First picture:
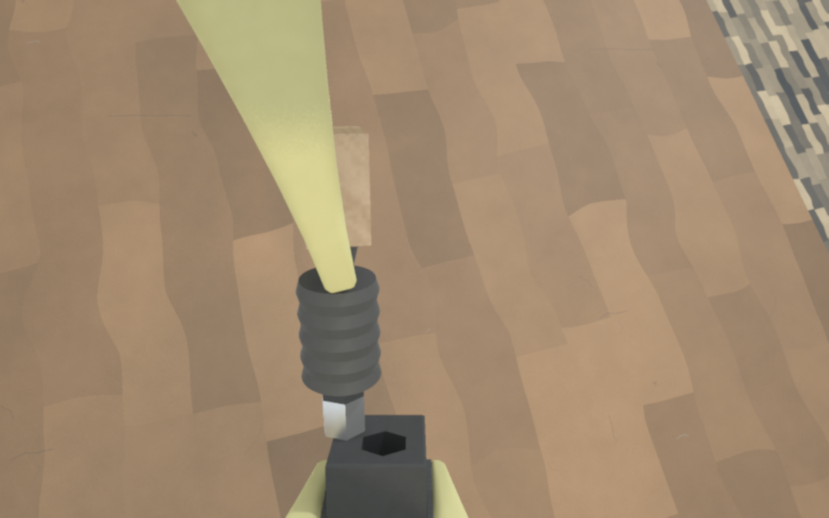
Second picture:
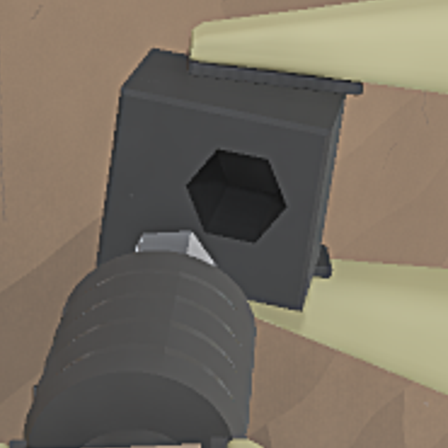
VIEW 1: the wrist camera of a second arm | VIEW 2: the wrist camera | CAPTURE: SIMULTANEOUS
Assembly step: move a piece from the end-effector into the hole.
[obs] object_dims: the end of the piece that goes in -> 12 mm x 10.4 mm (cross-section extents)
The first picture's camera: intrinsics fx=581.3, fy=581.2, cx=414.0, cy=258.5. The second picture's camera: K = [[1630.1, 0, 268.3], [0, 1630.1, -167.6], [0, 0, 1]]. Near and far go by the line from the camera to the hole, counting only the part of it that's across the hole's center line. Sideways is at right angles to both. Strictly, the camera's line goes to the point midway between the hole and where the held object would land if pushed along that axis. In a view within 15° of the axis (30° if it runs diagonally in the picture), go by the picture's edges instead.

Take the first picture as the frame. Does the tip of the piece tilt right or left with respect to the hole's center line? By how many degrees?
right, 1°

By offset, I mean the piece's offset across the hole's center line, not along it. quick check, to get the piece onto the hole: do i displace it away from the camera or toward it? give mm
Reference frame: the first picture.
toward the camera, 7.5 mm

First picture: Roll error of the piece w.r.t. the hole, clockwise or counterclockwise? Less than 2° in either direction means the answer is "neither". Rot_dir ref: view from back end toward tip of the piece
counterclockwise

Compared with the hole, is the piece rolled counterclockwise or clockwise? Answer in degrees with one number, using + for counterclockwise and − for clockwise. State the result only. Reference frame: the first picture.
13

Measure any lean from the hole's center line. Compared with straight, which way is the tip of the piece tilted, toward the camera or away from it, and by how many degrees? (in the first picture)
Away from the camera, 7°

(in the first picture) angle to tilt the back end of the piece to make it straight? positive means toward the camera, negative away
-7°
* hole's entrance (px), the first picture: [384, 443]
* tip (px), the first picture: [344, 427]
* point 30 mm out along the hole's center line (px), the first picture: [382, 330]
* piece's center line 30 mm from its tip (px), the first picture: [339, 324]
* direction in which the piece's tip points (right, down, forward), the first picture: [0.00, 0.95, 0.31]
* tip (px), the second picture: [171, 269]
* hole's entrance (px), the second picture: [236, 196]
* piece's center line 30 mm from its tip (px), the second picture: [144, 394]
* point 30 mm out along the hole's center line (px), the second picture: [185, 303]
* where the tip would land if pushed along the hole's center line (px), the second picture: [172, 266]
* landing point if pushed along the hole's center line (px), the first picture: [344, 430]
